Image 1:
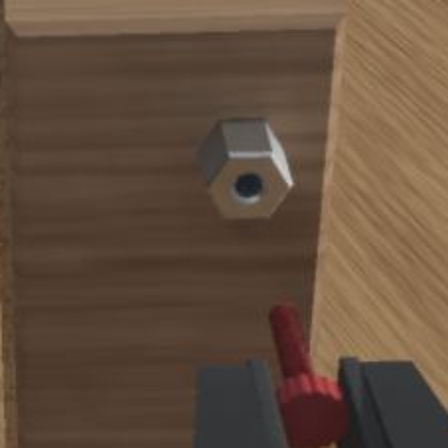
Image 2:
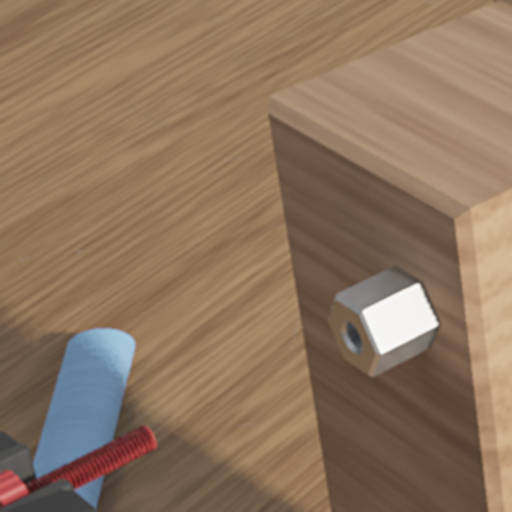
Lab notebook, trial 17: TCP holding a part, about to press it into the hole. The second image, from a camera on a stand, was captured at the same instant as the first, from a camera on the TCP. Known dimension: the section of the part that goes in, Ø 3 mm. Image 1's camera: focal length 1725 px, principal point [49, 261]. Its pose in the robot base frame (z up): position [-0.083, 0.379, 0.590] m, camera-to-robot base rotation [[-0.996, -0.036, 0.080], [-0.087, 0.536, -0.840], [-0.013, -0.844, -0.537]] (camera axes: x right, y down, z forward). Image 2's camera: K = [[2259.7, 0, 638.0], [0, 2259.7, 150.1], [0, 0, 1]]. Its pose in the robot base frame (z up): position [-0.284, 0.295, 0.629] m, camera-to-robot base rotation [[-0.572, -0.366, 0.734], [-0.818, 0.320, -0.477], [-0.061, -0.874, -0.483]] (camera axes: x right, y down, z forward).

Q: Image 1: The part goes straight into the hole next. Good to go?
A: Yes. It's lined up and straight, so push it straight in.
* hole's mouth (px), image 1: [249, 187]
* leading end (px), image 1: [282, 314]
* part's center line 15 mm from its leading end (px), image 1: [306, 404]
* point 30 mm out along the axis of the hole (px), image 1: [287, 338]
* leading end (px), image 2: [149, 437]
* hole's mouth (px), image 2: [351, 337]
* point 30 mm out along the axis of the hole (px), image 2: [115, 455]
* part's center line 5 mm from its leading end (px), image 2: [107, 458]
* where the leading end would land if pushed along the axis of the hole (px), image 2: [351, 336]
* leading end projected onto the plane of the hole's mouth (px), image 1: [249, 186]
